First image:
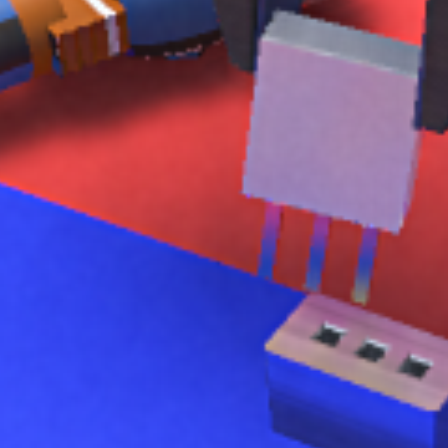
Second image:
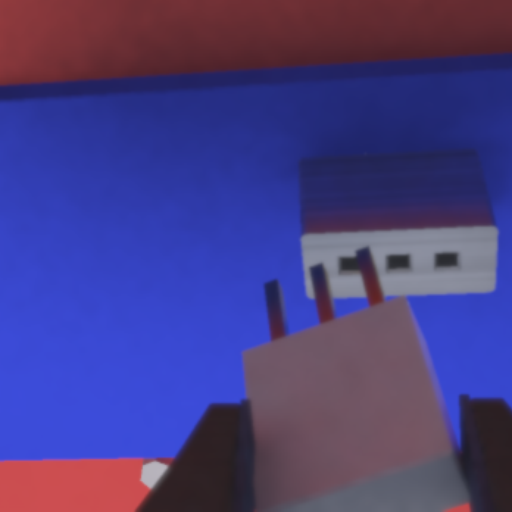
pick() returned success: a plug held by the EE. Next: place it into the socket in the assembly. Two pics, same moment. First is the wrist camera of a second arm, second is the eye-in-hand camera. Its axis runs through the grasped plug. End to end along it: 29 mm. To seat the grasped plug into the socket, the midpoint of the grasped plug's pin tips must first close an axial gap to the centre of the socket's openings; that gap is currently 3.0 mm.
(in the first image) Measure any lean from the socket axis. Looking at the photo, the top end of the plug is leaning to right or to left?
right
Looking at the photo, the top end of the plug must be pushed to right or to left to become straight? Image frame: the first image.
left
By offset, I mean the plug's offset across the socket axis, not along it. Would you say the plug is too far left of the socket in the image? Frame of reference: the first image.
Yes
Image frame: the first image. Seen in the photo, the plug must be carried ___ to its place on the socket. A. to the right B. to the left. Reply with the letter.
A
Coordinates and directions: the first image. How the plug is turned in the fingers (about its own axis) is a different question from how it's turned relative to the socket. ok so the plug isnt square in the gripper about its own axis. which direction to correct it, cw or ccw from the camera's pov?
cw
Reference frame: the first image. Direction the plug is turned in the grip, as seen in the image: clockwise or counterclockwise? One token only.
counterclockwise
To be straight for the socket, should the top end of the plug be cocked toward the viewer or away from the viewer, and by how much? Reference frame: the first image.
Toward the viewer, 5°
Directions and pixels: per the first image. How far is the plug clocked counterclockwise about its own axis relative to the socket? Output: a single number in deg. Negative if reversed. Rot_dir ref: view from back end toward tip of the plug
16
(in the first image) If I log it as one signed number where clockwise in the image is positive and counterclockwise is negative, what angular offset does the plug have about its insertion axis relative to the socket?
-16°
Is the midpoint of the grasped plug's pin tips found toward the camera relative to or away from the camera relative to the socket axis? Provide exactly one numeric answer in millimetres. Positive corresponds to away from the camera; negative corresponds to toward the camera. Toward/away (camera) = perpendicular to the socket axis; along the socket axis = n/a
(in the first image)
7.0
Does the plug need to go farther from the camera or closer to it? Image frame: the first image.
Closer to the camera, by 7.0 mm.
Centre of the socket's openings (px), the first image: [372, 350]
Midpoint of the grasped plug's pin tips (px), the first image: [313, 286]
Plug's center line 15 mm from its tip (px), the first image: [332, 164]
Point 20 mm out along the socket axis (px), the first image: [366, 197]
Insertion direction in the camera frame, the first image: [-0.01, 0.69, 0.73]
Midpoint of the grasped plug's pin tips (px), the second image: [318, 270]
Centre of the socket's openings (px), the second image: [399, 263]
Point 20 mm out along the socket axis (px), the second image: [422, 434]
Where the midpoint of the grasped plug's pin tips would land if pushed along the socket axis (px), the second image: [317, 248]
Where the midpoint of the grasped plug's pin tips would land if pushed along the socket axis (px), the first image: [314, 307]
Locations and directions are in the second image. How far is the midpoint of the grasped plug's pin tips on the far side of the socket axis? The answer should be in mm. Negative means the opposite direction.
-3.1
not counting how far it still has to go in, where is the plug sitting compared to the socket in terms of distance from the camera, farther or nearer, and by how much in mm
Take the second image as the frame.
nearer, 3.1 mm
